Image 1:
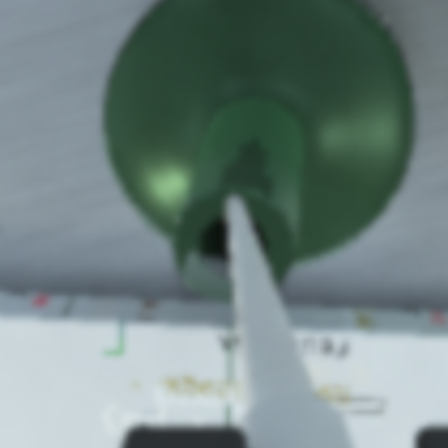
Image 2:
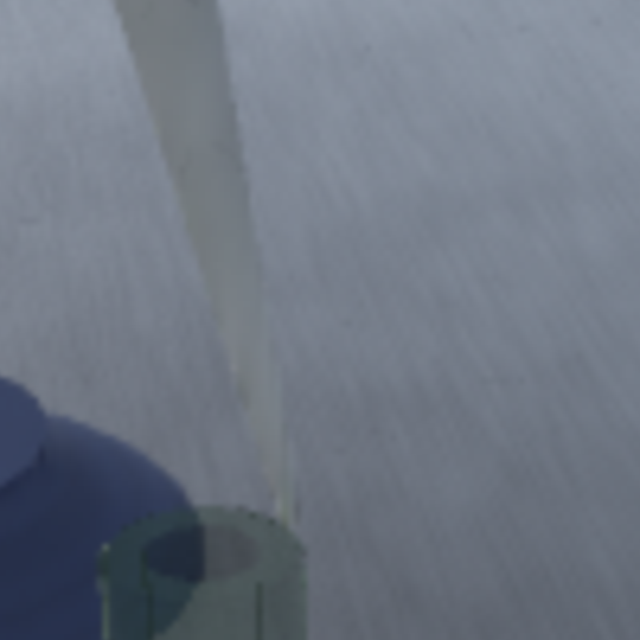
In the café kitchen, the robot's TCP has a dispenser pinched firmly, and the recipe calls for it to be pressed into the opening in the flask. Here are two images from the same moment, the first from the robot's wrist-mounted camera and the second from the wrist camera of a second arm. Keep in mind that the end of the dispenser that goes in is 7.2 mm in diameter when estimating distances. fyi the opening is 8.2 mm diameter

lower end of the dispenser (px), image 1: (234, 201)
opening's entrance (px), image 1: (233, 247)
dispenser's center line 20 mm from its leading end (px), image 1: (253, 283)
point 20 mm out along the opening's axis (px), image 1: (220, 308)
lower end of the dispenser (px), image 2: (291, 522)
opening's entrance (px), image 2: (201, 552)
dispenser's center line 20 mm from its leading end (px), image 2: (233, 278)
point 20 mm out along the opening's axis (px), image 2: (188, 290)
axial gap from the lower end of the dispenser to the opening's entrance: 0.0030 m
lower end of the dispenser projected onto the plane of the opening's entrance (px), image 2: (293, 559)
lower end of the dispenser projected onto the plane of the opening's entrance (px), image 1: (235, 194)
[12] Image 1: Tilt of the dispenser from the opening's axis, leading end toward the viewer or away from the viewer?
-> toward
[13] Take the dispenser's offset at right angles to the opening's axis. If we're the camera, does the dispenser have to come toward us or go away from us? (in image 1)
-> away from us
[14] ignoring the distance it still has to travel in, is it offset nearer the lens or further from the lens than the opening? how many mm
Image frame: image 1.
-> nearer the lens, 6.5 mm
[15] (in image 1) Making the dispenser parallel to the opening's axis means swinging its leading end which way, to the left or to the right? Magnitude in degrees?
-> 11° right
